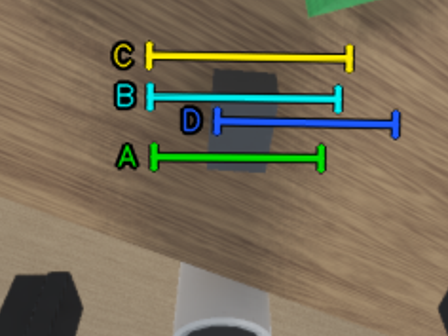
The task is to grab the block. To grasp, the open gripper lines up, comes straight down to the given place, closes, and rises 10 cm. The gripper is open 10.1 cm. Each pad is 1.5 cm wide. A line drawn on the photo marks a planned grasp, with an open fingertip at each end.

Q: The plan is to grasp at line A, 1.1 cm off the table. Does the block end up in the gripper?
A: Yes.
